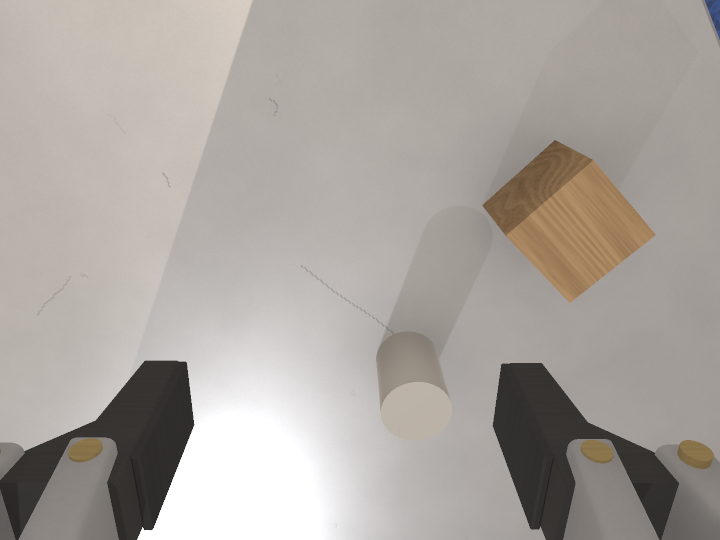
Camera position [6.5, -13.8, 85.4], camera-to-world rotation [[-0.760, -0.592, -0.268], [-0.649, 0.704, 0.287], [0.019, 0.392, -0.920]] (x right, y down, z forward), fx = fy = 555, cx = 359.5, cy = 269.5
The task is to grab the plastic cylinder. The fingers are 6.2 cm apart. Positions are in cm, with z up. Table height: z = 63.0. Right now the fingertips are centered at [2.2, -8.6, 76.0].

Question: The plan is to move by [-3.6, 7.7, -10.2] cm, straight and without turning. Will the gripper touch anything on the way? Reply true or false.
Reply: true
